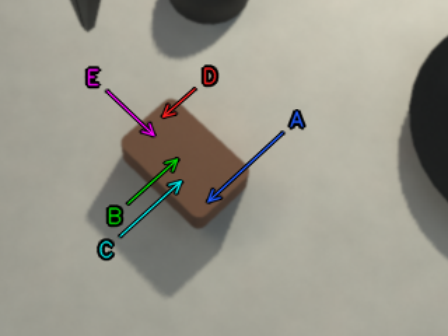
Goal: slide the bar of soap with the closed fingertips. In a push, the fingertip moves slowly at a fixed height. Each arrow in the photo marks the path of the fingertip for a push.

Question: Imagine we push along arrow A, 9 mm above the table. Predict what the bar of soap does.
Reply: It slides, and turns clockwise by about 35° (seen from above).
